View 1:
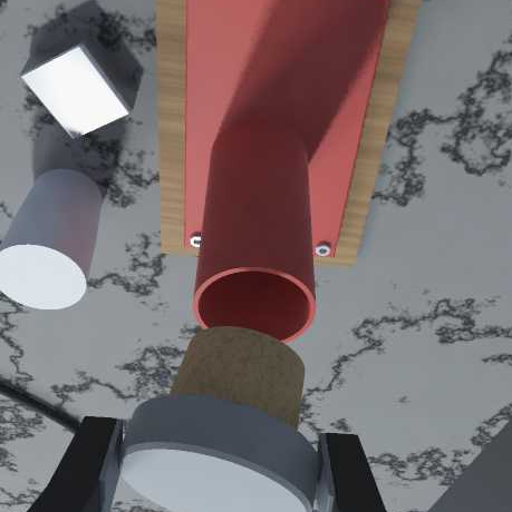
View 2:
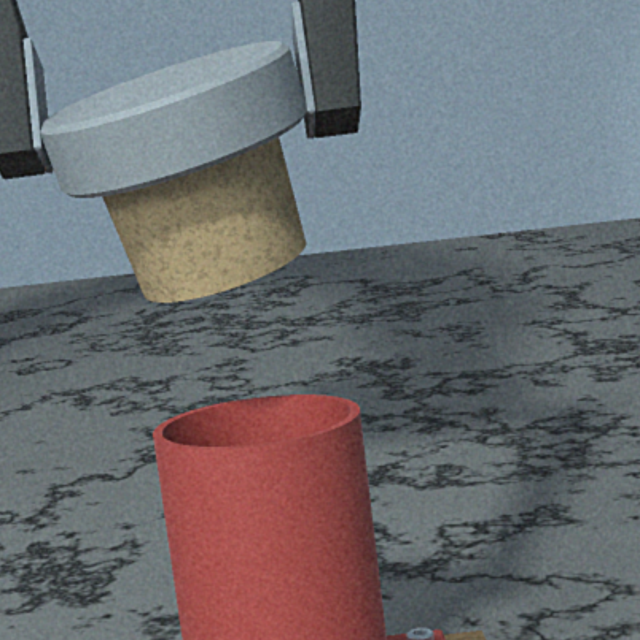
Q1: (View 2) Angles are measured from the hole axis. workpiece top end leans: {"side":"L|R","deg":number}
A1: {"side":"L","deg":10.8}
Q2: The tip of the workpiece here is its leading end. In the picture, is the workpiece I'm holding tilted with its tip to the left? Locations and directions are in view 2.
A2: No
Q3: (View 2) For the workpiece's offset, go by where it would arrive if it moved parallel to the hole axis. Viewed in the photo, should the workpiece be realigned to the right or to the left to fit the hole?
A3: Right
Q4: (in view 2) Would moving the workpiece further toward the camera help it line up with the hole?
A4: Yes
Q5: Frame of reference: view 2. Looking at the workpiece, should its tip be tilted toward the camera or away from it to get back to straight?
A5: toward
